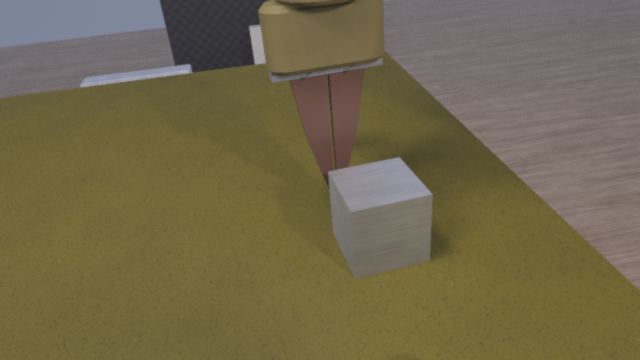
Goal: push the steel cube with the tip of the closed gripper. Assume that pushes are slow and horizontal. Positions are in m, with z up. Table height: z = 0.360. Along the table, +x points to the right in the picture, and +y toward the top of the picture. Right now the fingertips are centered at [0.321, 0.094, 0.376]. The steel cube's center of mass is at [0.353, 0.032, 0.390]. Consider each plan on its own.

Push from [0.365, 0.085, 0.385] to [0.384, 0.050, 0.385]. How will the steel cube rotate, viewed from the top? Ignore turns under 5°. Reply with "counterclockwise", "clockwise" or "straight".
clockwise

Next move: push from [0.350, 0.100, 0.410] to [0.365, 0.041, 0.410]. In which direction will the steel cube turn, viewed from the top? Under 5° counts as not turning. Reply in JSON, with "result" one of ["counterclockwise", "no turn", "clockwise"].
{"result": "clockwise"}

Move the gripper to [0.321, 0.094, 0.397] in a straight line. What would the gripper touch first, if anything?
Nothing

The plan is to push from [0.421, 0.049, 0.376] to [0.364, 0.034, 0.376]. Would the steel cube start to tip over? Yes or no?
No

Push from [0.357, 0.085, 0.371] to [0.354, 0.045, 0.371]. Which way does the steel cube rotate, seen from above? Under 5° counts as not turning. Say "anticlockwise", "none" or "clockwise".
none

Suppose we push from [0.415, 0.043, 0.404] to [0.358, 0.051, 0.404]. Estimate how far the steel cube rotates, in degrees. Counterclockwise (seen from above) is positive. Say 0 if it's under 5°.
29

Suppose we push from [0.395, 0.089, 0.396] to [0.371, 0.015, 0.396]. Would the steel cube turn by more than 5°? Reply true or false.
true

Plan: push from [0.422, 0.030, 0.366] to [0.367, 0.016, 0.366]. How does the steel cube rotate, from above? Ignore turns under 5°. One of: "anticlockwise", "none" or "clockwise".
clockwise

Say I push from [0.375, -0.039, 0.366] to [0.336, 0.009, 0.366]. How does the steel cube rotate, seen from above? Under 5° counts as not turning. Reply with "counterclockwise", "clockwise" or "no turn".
clockwise

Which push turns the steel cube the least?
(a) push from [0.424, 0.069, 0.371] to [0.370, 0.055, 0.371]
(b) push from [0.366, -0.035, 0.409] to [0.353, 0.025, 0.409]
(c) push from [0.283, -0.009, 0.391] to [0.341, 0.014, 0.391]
(b)
